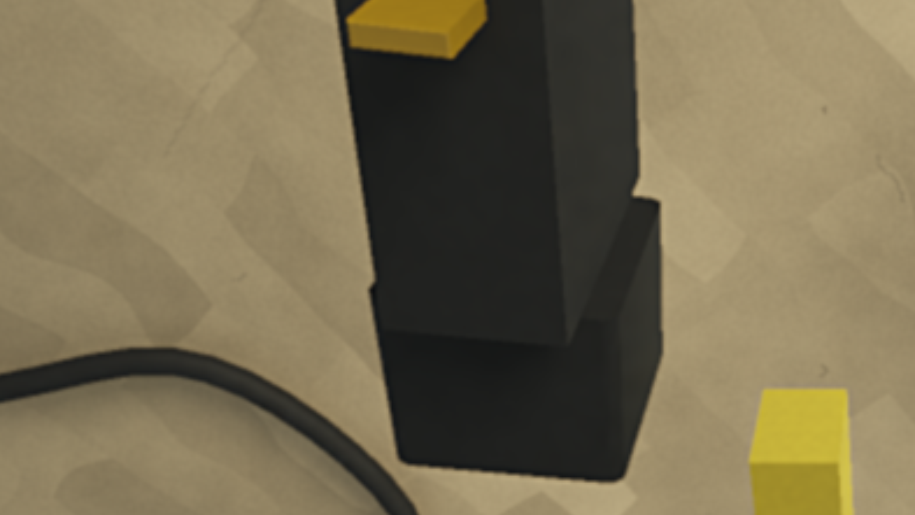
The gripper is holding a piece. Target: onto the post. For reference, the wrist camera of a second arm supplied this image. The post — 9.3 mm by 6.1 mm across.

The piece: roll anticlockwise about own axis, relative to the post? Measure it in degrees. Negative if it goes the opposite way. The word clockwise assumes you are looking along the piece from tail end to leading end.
+1
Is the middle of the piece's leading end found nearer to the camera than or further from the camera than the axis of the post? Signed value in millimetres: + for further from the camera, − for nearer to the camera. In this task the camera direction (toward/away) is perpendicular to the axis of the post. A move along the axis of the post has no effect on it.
+5.5
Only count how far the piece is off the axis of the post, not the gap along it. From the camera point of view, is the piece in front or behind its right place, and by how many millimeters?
Behind, 5.5 mm
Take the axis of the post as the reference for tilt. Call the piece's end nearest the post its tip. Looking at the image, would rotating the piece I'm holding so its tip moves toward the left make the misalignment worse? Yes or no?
Yes
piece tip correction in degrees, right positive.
7
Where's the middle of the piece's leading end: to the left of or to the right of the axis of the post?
left
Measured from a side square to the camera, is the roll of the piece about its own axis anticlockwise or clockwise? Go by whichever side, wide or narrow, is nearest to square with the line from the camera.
clockwise
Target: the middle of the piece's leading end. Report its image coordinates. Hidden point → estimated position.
(540, 404)
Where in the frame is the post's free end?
(799, 424)
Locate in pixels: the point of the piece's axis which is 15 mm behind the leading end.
(523, 203)
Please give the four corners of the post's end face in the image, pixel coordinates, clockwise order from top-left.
(763, 389), (846, 389), (839, 462), (748, 462)
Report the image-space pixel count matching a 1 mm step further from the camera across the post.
7.9
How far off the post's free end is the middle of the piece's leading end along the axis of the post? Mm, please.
1.0 mm
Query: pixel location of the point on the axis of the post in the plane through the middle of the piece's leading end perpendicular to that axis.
(798, 412)
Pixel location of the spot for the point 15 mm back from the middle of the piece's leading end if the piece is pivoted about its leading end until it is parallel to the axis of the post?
(494, 201)
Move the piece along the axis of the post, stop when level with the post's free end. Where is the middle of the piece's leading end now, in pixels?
(543, 416)
